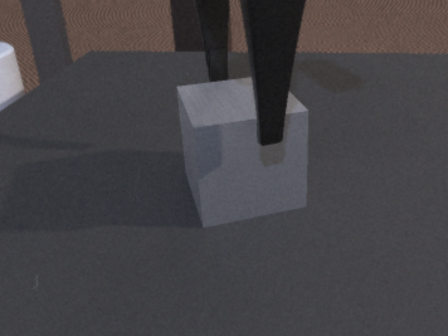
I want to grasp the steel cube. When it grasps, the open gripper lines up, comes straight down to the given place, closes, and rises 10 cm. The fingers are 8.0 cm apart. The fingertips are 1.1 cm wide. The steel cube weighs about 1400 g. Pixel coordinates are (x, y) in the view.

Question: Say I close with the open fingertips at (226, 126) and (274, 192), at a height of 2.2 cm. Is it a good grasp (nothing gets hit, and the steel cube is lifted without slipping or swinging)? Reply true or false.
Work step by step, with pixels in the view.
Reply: Way in: clear.
The fingers overlap it by 3.5 cm from their tips.
Width at the pads: 5.7 cm
Once gripped, the pads press on it head-on.
Weight: about 1400 g
Center of mass: (240, 145), 0.4 cm horizontally from the middle of where it's gripped
The pads can hold that.
Answer: true
